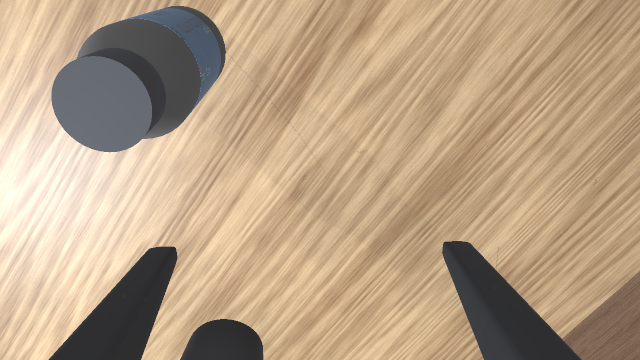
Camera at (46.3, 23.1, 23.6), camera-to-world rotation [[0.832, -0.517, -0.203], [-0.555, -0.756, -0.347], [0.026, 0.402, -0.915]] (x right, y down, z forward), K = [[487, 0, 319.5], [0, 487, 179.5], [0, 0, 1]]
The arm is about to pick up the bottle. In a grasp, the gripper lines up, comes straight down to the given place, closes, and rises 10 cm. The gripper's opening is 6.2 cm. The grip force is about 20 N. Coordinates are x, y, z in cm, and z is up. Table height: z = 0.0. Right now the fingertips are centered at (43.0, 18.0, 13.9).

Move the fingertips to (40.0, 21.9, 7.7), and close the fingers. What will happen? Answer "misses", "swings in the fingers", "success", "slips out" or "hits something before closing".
slips out

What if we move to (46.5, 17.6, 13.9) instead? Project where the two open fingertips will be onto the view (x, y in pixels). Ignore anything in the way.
(315, 190) and (592, 185)
